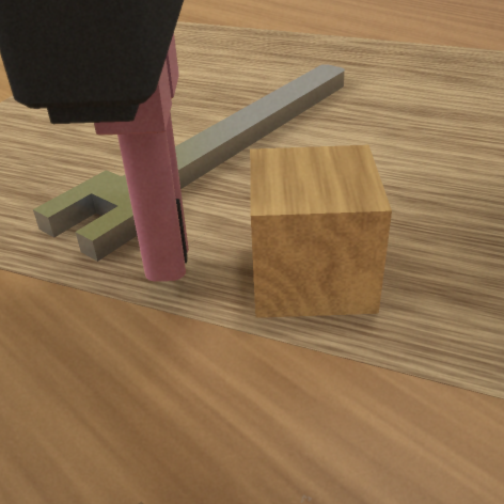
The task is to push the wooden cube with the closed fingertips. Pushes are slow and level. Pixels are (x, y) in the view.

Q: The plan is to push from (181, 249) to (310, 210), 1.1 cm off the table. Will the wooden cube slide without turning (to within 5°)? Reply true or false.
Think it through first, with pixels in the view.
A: In the view, it goes mostly right.
The center of mass is at (313, 229). Projected to the push's height, it's at (312, 256).
The push's line passes above the center of mass.
Pushing right, above the center of mass, turns it clockwise.
Answer: false
